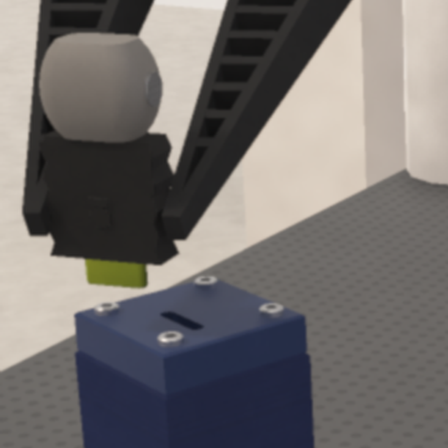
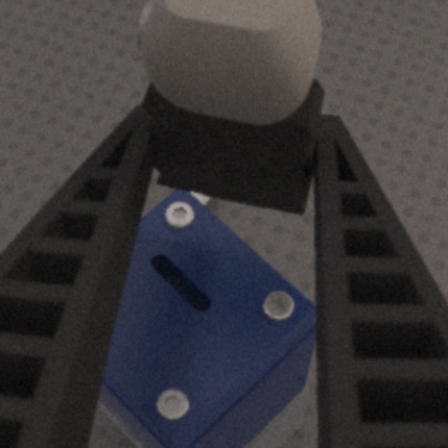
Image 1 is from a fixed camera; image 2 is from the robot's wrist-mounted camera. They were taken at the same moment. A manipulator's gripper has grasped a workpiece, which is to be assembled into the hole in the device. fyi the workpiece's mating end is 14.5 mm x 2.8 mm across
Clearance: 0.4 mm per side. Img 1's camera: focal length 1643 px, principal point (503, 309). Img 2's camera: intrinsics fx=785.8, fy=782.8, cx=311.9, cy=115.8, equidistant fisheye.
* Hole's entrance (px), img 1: (181, 320)
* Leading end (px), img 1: (117, 284)
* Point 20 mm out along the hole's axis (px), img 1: (175, 236)
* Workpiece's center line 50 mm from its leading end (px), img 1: (98, 56)
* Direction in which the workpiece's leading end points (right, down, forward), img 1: [0.00, 0.94, 0.34]
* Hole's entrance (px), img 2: (180, 282)
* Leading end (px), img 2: (236, 196)
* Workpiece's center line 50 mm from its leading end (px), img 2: (231, 11)
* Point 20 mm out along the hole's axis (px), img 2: (171, 236)
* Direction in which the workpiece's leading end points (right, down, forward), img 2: [-0.07, 0.57, 0.82]
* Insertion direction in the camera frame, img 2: [-0.07, 0.57, 0.82]
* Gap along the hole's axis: 13 mm
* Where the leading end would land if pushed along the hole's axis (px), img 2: (237, 227)
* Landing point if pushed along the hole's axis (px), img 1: (122, 338)
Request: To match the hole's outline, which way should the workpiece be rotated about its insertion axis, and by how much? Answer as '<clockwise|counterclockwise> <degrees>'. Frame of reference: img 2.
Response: clockwise 32
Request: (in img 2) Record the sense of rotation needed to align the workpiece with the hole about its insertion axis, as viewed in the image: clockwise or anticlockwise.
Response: clockwise
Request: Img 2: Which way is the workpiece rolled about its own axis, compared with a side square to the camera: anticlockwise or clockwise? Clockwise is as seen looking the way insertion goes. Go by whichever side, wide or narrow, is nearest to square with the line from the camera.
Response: Clockwise
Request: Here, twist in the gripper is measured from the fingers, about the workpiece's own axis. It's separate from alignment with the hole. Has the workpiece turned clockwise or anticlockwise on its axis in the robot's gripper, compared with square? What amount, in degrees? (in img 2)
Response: Clockwise, 10°
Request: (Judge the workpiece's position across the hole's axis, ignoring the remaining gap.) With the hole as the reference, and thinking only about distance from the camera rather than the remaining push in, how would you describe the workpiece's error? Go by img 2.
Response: Further from the camera than the target
